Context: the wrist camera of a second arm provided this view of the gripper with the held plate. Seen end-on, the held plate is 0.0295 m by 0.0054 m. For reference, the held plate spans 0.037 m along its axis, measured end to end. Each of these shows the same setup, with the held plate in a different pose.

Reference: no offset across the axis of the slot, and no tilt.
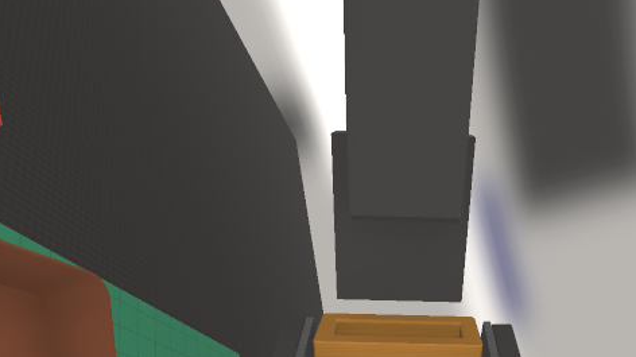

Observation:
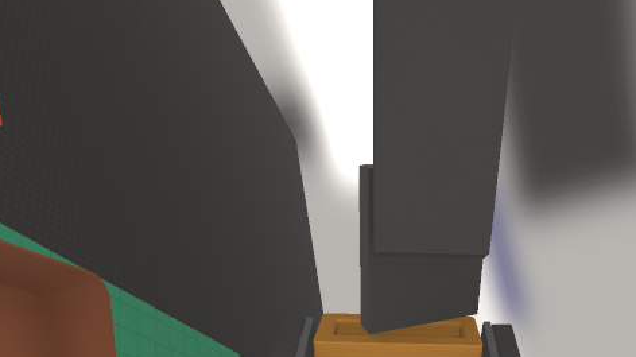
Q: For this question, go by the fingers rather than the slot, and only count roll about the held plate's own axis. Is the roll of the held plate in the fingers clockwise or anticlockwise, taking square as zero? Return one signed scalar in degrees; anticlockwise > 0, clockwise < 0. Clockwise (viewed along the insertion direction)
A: 25

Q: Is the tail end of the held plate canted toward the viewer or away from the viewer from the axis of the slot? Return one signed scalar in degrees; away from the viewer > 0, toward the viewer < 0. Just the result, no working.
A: 0

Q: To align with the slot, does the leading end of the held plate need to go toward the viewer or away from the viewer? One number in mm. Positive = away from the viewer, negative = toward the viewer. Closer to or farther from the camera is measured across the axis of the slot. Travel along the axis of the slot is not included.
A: 0.1
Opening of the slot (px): [398, 328]
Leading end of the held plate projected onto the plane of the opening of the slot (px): [420, 329]

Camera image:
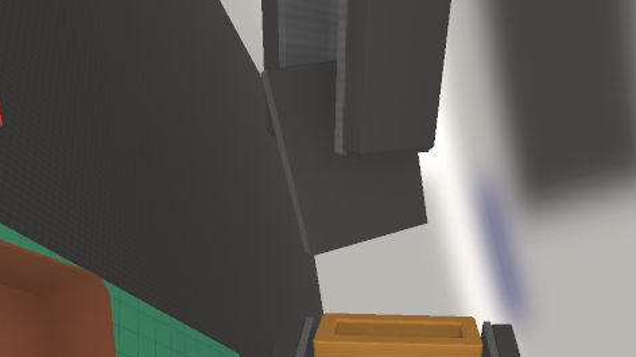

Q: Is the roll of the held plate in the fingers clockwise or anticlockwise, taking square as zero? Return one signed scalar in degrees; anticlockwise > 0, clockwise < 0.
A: -23

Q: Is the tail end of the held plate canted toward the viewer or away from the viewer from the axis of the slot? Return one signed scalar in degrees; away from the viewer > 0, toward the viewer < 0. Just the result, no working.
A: 1

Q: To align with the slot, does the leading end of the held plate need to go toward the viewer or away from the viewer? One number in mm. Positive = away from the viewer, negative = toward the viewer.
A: -3.3
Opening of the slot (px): [398, 328]
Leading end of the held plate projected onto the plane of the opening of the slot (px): [368, 321]

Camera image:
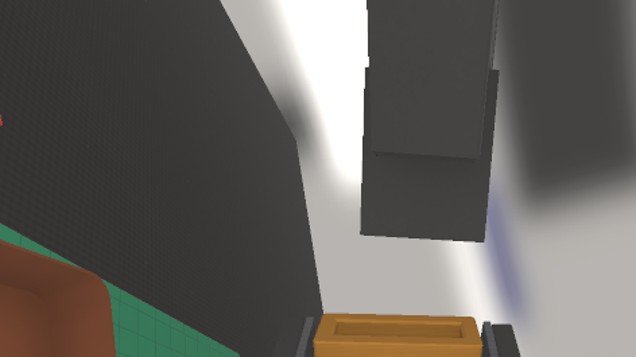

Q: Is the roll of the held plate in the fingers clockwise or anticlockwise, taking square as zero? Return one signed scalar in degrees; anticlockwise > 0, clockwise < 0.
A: 5

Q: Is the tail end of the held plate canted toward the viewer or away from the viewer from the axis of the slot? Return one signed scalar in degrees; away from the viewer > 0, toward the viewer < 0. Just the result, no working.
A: 12

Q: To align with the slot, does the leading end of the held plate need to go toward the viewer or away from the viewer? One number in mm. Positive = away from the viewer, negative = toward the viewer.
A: -5.9
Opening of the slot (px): [398, 328]
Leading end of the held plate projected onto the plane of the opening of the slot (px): [418, 318]
